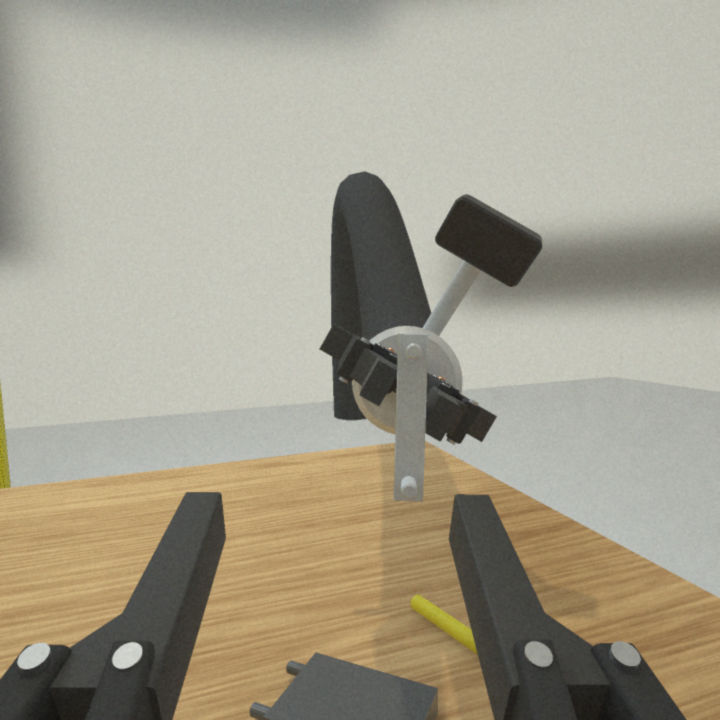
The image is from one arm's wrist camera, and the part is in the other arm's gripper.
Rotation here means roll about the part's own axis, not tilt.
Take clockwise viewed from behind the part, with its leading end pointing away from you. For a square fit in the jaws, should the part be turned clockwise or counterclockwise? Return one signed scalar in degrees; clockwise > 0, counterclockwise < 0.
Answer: -27.8
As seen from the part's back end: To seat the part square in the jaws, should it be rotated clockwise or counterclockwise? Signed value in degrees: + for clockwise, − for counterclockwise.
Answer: -27.8
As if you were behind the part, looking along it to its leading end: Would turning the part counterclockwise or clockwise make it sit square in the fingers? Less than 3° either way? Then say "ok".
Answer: counterclockwise
